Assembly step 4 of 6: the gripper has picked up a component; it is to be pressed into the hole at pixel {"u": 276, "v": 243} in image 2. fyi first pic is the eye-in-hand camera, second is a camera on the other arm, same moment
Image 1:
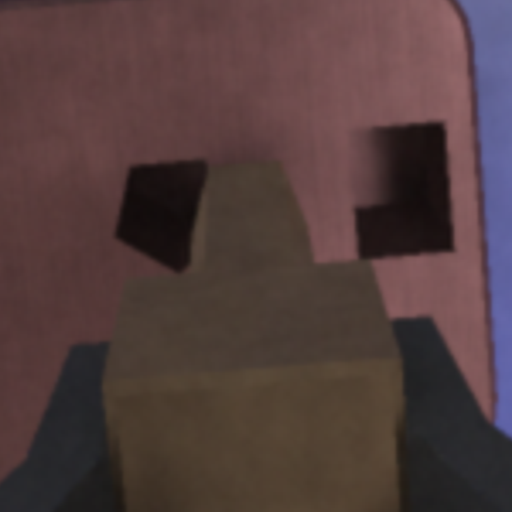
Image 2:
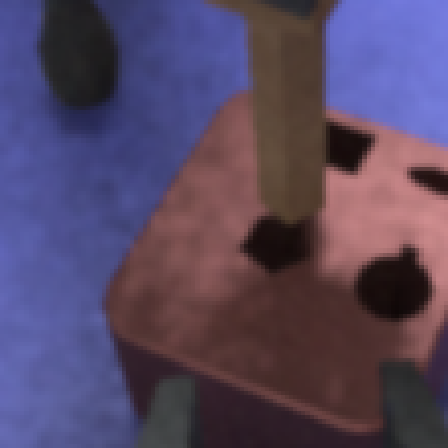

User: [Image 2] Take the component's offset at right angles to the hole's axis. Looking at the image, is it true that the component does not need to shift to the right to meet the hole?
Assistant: Yes
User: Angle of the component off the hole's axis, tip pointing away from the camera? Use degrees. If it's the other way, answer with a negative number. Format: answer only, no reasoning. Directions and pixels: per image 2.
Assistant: 0.0
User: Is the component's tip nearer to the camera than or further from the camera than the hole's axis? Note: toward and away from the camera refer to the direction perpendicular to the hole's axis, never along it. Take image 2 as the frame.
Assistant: further
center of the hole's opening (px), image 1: (172, 212)
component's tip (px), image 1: (248, 211)
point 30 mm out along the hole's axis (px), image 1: (164, 267)
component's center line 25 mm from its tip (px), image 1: (251, 256)
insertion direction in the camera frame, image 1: [-0.02, -0.19, 0.98]
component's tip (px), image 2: (293, 195)
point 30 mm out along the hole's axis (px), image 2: (272, 170)
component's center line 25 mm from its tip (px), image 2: (291, 132)
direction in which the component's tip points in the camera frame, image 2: [0.02, 0.56, 0.83]
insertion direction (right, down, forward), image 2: [0.02, 0.56, 0.83]
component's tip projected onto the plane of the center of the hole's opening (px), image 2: (293, 208)
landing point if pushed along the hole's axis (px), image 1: (248, 202)
